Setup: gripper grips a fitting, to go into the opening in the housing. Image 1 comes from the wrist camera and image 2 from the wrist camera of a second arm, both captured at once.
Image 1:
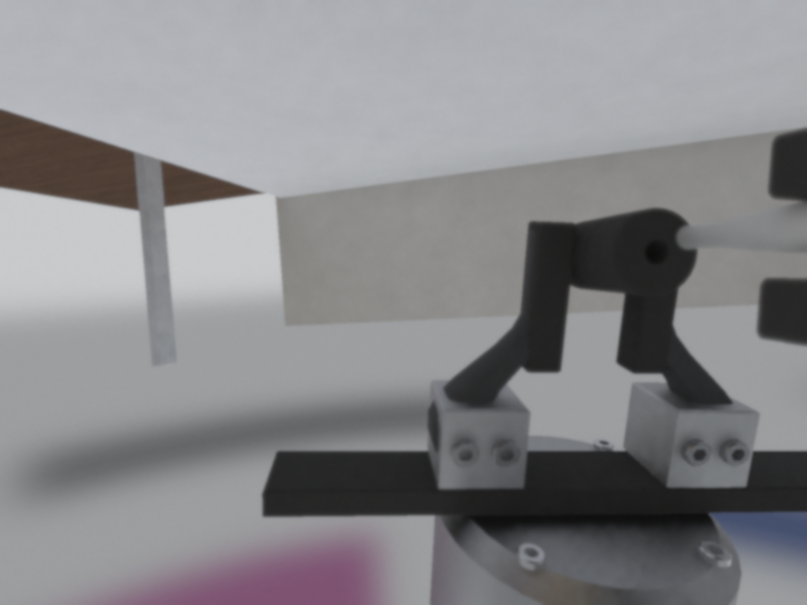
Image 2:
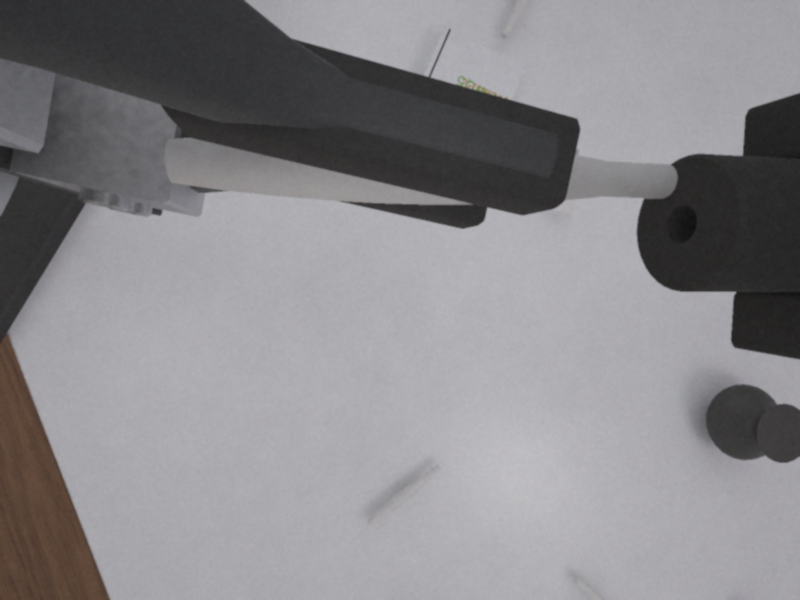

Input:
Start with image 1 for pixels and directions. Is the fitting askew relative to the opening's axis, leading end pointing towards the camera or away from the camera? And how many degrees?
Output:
0 degrees
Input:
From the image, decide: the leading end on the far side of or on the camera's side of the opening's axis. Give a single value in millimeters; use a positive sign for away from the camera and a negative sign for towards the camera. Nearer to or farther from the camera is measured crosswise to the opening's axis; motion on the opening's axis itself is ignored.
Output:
5.1
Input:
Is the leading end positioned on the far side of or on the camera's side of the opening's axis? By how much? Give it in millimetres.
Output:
5.1 mm to the far side
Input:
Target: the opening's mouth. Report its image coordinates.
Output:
[656, 252]
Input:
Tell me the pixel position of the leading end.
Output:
[687, 237]
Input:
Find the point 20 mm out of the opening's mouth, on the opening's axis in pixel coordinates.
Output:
[763, 247]
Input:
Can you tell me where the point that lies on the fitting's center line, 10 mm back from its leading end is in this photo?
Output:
[736, 233]
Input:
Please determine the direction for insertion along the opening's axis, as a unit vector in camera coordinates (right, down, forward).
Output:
[-0.06, -0.07, 1.00]
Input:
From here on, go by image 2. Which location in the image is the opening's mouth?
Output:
[681, 224]
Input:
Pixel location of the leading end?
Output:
[664, 181]
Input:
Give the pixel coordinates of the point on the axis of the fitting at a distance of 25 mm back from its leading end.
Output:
[448, 172]
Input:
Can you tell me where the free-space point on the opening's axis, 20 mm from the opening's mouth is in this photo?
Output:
[504, 219]
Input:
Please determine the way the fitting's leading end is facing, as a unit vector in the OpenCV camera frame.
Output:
[0.99, 0.00, 0.16]
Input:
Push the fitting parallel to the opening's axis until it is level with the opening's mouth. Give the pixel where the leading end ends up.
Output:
[665, 181]
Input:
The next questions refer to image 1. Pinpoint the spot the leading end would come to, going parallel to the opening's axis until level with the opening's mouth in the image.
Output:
[686, 237]
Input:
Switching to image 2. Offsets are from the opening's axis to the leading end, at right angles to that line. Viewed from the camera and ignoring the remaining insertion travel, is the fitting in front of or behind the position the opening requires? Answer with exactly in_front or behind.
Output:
behind
